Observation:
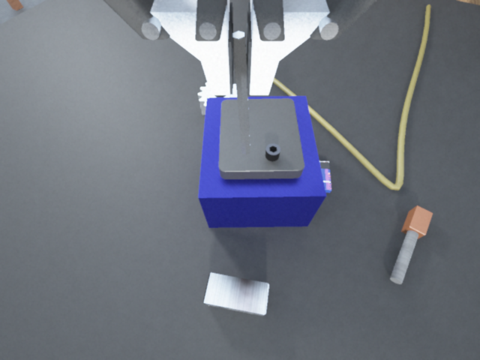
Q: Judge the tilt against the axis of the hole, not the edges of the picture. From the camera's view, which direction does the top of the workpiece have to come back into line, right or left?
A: Right
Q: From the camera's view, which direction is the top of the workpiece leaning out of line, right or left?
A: Left
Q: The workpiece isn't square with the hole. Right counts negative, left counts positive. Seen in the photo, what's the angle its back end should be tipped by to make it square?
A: -2.5°
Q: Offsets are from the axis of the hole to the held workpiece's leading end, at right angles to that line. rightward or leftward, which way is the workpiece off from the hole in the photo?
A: leftward
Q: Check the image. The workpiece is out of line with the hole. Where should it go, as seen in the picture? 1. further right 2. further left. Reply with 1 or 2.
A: 1
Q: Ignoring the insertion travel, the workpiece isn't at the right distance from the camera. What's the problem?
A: It's too close to the camera.
